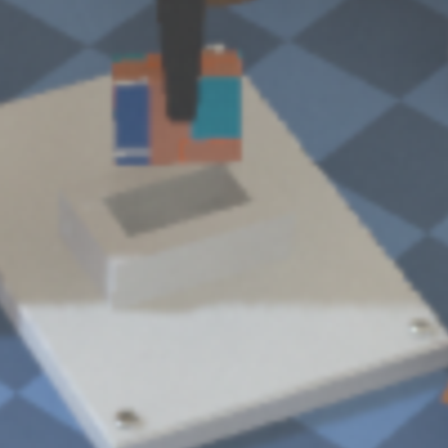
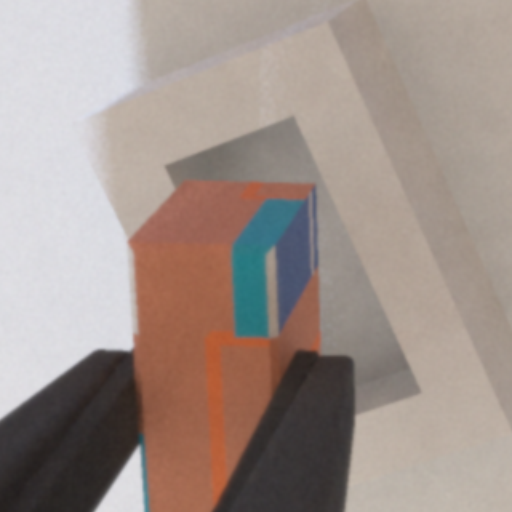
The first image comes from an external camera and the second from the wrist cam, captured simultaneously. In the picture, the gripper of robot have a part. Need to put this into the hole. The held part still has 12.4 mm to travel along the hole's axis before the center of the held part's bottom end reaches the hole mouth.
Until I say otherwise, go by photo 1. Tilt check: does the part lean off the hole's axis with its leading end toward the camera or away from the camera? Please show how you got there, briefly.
Leading end at (177, 151)
10 mm back along its center line: (177, 109)
If it were straight, that would be at (179, 113)
The difference has a component of 4.0 px away from the camera
At about 3.08 px/mm, that's 4.0 / 3.08 = 1.3 mm
Its rear end leans asin(1.3 / 10) = 7° that way, so its leading end points toward the camera
Answer: toward
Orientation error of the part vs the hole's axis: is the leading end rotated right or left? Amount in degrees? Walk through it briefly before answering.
Leading end at (177, 151)
10 mm back along its center line: (177, 109)
If it were straight, that would be at (179, 113)
The difference has a component of 2.5 px left
At about 4.89 px/mm, that's 2.5 / 4.89 = 0.5 mm
Its rear end leans asin(0.5 / 10) = 3° that way, so its leading end points right
Answer: right, 3 deg
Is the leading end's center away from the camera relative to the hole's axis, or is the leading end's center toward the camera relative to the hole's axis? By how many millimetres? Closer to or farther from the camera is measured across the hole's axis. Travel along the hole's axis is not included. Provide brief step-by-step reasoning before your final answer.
Photo 1: leading end at (177, 151), hole at (176, 199)
Photo 2: leading end at (257, 325), hole at (294, 280)
Let g be the gap along the axis, d the offset away from photo 1's camera, and s the offset to the right in photo 1
s ≈ -0.3 mm
In photo 1 it looks 9.9 mm out along the axis: 0.77 g + 0.64 d = 9.9
In photo 2 it looks 5.0 mm out along the axis: 0.44 g - 0.54 d + 0.72 s = 5.0
Solving: g = 12.5 mm, d = 0.5 mm
Answer: away, 0.5 mm
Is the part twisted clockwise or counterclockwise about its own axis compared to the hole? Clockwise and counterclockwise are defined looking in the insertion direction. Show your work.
Across its leading end, its midline runs from (117, 153) to (237, 149)
Matched to the hole, that would run from (123, 166) to (231, 136)
So it's rolled about 23° clockwise
Answer: clockwise
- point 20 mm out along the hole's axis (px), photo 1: (180, 124)
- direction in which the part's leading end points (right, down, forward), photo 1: [0.02, 0.75, 0.66]
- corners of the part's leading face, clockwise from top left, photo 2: (193, 185), (310, 188), (318, 458), (207, 455)
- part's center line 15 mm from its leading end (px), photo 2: (221, 385)
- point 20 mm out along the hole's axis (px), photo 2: (222, 359)
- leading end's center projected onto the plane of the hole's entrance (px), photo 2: (300, 278)
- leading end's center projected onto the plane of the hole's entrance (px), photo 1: (175, 198)
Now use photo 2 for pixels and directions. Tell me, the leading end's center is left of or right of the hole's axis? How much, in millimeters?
right, 0.5 mm
